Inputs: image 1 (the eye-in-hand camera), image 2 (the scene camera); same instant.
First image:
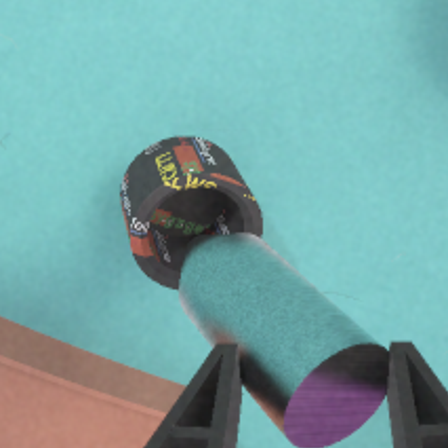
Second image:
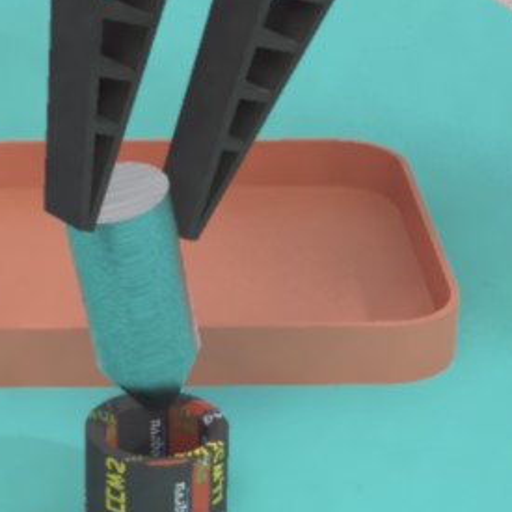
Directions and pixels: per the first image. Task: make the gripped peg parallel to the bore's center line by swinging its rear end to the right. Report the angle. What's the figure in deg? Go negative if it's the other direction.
-13

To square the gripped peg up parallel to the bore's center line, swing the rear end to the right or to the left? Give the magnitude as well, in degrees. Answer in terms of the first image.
left, 13°

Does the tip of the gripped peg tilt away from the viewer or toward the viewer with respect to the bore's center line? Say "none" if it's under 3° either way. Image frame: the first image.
toward

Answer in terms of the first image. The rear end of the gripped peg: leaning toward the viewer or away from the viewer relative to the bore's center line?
away
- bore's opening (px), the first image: (198, 235)
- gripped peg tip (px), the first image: (200, 250)
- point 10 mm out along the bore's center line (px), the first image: (206, 255)
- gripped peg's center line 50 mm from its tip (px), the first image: (307, 364)
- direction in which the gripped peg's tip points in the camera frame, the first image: [-0.54, -0.30, 0.79]
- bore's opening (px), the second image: (156, 425)
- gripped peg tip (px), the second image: (158, 399)
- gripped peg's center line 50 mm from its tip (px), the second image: (122, 234)
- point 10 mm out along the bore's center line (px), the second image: (157, 390)
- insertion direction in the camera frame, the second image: [0.00, 0.91, 0.41]
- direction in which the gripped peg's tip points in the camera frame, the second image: [0.18, 0.83, 0.52]
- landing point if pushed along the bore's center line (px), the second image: (158, 423)
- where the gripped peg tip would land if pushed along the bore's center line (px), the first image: (195, 237)
